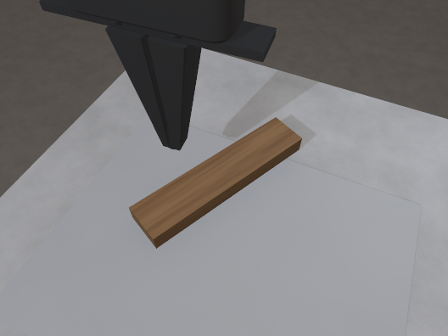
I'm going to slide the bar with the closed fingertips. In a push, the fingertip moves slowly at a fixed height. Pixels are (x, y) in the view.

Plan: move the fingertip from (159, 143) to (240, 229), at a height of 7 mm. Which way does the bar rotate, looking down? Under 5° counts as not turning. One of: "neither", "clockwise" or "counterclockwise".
counterclockwise
